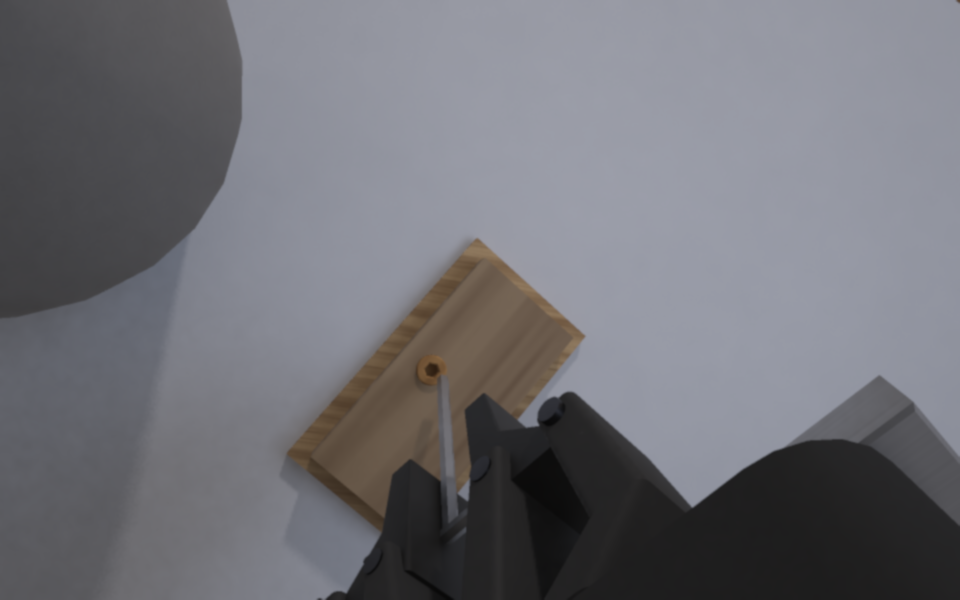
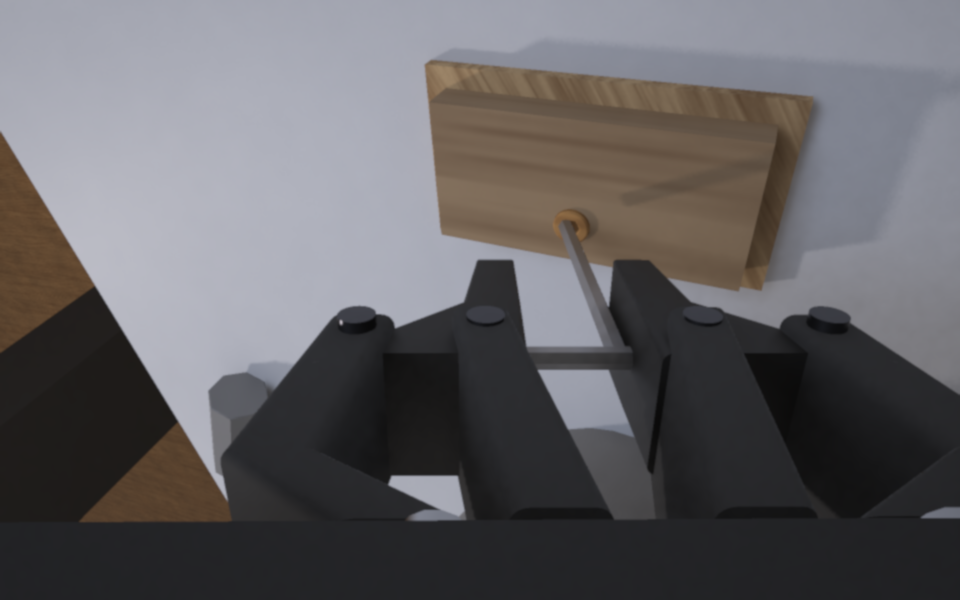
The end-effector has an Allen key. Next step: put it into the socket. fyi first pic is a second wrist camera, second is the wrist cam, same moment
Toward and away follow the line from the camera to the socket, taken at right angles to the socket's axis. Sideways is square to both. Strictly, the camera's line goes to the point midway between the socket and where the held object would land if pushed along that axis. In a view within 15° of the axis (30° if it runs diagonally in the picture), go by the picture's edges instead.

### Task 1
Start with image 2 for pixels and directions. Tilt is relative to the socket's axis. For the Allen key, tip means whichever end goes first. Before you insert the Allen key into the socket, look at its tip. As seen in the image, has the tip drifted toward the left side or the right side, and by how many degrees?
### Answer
The left side, 16 degrees
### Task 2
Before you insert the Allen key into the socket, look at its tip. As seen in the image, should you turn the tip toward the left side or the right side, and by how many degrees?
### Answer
The right side, 16 degrees
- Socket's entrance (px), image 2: (570, 228)
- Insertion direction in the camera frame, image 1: [-0.19, 0.06, 0.98]
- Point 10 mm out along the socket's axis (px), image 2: (556, 252)
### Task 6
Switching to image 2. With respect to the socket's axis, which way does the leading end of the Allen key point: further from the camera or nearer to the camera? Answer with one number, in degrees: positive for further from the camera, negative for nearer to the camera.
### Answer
22
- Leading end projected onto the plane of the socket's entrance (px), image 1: (440, 378)
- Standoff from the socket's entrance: 4 mm
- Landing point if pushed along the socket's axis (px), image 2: (571, 216)
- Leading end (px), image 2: (565, 226)
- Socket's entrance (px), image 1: (431, 370)
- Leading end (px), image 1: (442, 379)
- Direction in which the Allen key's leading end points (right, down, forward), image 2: [-0.02, -0.42, 0.91]
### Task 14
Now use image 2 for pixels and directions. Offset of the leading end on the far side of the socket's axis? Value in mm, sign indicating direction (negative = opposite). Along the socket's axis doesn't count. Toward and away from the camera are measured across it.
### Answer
-3
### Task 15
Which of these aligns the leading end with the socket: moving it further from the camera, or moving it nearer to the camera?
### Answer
Further
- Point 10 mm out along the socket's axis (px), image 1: (436, 372)
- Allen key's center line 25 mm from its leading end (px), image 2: (583, 270)
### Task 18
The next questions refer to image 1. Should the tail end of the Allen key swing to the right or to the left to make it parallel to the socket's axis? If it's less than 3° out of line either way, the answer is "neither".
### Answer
Right
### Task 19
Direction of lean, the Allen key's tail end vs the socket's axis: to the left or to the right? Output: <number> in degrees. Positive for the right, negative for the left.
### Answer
-5
